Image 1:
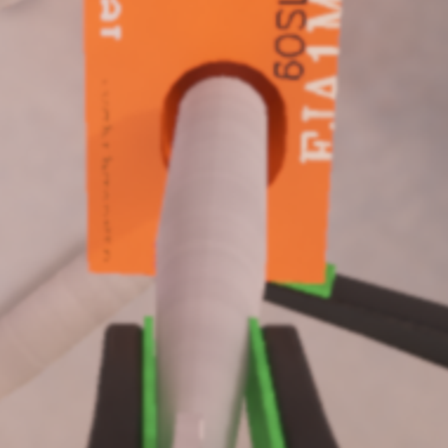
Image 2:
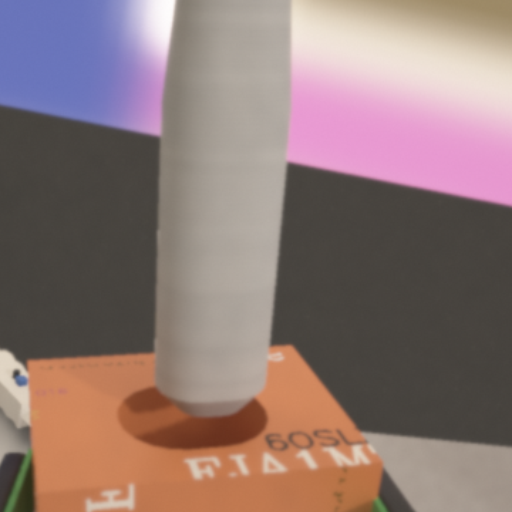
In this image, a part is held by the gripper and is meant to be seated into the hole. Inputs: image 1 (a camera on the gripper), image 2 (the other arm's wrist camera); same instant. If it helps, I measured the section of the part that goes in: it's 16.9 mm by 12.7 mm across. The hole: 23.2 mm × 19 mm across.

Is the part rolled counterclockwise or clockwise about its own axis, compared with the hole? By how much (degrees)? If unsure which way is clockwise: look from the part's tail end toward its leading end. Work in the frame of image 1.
0 degrees

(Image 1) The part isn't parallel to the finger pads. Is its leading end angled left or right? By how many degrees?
5 degrees right

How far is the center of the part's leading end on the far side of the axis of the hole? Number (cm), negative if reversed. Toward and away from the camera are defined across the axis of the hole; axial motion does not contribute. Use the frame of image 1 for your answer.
-0.24

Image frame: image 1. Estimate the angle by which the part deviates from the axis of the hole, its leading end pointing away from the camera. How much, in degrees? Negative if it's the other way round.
0

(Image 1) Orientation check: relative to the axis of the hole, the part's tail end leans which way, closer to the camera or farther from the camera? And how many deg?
0 degrees
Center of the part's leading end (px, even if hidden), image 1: [222, 122]
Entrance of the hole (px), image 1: [223, 133]
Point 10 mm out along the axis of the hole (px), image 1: [221, 158]
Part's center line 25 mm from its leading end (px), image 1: [216, 190]
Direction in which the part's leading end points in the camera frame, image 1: [0.11, -0.37, 0.92]
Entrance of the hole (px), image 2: [192, 413]
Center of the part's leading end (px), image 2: [208, 403]
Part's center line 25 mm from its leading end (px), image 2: [217, 248]
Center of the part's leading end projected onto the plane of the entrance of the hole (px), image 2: [207, 412]
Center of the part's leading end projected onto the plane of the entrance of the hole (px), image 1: [223, 118]

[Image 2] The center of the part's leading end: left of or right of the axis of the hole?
Right

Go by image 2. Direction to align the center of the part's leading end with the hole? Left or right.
Left
